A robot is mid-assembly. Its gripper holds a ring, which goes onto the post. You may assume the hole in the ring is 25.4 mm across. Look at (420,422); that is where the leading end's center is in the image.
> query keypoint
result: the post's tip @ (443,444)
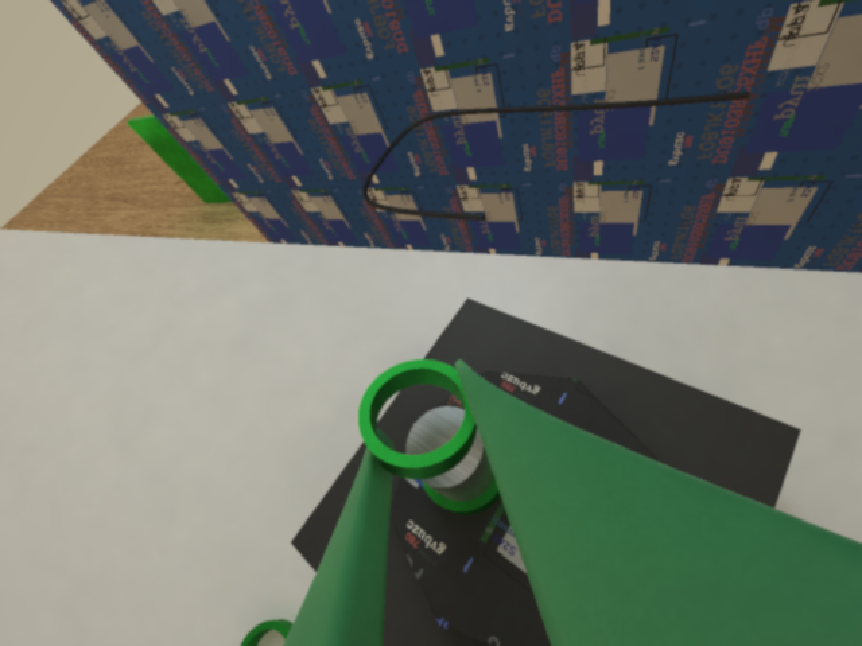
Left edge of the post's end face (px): (406,448)
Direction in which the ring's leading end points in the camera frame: [0.11, 0.65, 0.75]
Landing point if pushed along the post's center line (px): (438,440)

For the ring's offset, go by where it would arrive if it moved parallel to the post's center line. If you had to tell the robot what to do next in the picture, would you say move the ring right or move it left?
I'd say move it right.

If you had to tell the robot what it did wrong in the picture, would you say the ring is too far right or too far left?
I'd say it's too far left.

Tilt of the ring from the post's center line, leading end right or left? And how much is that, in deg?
11 deg left

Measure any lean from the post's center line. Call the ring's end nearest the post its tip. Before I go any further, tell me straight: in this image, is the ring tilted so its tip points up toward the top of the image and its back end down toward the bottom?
No

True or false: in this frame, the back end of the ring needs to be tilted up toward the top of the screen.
False

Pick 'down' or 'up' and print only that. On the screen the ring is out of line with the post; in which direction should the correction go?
down

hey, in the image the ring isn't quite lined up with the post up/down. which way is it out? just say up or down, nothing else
up
